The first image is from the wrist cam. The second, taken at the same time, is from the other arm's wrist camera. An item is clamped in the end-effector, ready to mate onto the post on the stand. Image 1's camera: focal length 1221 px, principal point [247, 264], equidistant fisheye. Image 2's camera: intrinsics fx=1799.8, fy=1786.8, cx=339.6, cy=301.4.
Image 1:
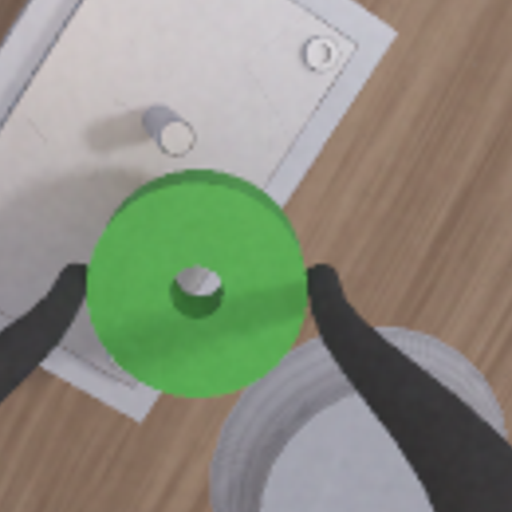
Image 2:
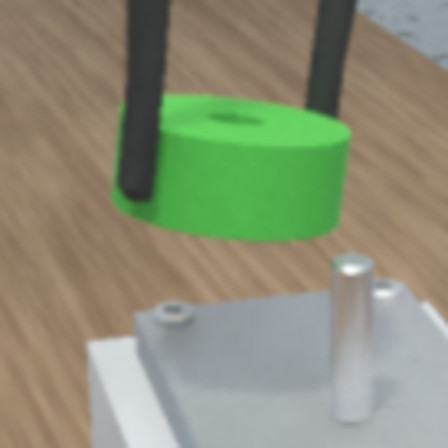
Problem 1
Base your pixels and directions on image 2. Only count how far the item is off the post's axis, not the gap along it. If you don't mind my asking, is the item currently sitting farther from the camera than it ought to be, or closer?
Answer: farther

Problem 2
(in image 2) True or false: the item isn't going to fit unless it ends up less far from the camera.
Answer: True

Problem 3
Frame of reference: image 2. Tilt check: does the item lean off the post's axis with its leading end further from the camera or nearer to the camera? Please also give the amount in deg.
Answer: 7.7° nearer

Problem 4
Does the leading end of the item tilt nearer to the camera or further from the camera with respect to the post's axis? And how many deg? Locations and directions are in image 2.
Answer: 7.7° nearer

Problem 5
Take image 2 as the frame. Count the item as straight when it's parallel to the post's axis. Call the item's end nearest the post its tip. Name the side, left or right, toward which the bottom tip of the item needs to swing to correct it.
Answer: right

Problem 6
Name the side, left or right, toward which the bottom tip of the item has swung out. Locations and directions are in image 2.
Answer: left

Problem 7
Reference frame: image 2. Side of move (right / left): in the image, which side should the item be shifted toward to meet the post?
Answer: Right
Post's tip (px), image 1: [176, 138]
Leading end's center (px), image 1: [199, 271]
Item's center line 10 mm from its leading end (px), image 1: [197, 286]
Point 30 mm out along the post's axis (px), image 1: [204, 166]
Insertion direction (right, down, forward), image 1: [-0.18, -0.23, 0.96]
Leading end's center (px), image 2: [225, 210]
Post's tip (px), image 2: [351, 260]
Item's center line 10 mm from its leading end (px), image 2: [233, 144]
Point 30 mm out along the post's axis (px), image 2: [354, 55]
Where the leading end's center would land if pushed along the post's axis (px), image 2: [226, 230]
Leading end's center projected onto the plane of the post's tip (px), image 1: [196, 266]

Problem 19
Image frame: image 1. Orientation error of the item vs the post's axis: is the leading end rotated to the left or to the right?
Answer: Right
